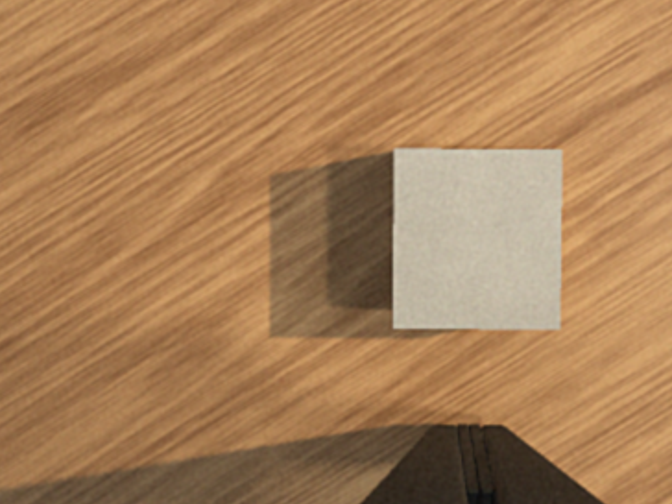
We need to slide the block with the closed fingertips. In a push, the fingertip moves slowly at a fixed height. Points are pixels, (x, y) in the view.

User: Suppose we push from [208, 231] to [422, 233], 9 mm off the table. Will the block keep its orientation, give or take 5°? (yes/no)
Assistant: yes

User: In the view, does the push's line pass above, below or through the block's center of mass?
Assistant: Through it

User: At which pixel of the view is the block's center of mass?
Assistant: [474, 235]

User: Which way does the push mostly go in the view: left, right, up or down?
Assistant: right
